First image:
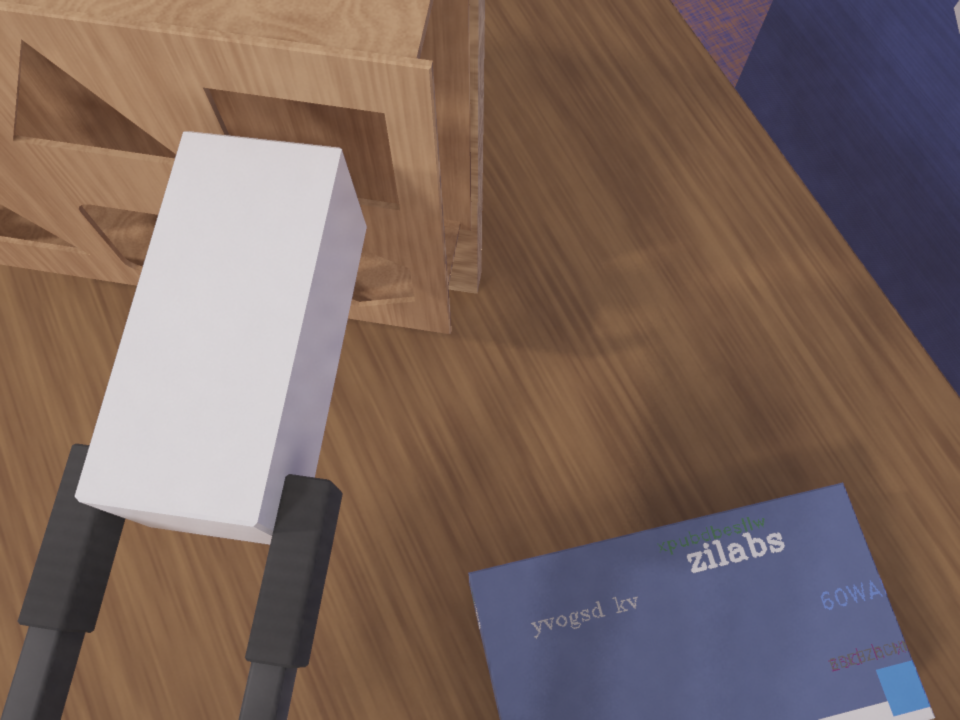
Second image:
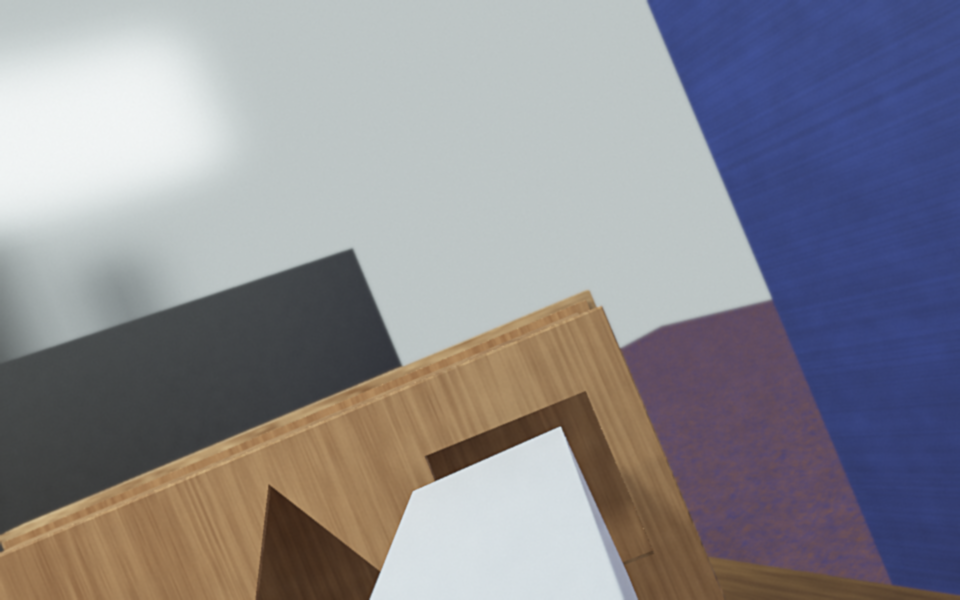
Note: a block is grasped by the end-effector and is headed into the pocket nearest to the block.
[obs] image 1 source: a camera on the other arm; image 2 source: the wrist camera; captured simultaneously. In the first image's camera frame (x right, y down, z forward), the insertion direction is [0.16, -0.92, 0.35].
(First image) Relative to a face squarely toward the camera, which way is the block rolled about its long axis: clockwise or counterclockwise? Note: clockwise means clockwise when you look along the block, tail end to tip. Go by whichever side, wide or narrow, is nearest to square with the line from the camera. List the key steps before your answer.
Across its tip, its midline runs from (213, 172) to (352, 187)
Square to the camera, that would run from (210, 159) to (352, 200)
So it's rolled about 21° counterclockwise
So: counterclockwise
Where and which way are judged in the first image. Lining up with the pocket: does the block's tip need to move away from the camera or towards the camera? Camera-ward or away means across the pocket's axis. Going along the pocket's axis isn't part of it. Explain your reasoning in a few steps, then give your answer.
The first image: tip at (282, 180), pocket at (310, 154)
The second image: tip at (519, 530), pocket at (538, 504)
Let g be the gap along the axis, d the offset away from the first image's camera, and s the offset to the right in the first image
s ≈ -4.1 mm
In the first image it looks 7.2 mm out along the axis: 0.86 g + 0.51 d + 0.01 s = 7.2
In the second image it looks 5.0 mm out along the axis: 0.32 g + 0.95 d = 5.0
Solving: g = 6.6 mm, d = 3.0 mm
So: towards
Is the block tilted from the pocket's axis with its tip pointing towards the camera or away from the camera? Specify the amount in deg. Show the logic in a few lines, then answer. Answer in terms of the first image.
If it were straight, the block would be seen about 61° from end-on
It's seen about 62° from end-on
Its tail end leans 62 - 61 = 1° away from the camera, so its tip points towards the camera
So: 1° towards
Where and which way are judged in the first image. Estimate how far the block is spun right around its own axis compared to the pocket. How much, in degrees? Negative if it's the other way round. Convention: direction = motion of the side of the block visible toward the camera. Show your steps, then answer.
Across its tip, its midline runs from (213, 172) to (352, 187)
Matched to the pocket, that would run from (213, 171) to (352, 188)
So it's rolled about 2° left
So: -2
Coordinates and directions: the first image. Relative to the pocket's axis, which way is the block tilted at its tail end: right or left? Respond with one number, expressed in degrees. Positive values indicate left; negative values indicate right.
-2
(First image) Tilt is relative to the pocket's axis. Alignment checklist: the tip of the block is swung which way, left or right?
left
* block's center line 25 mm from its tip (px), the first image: (257, 283)
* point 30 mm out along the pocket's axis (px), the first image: (276, 274)
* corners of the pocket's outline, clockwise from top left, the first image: (202, 87), (384, 113), (400, 210), (249, 188)
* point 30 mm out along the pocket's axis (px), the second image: (541, 562)
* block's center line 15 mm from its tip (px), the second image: (521, 562)
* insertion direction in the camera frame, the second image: [0.07, -0.03, 1.00]
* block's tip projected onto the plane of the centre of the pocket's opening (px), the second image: (519, 519)
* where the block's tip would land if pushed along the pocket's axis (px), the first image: (289, 155)
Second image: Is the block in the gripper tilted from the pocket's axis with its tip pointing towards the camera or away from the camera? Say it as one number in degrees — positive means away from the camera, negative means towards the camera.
-1
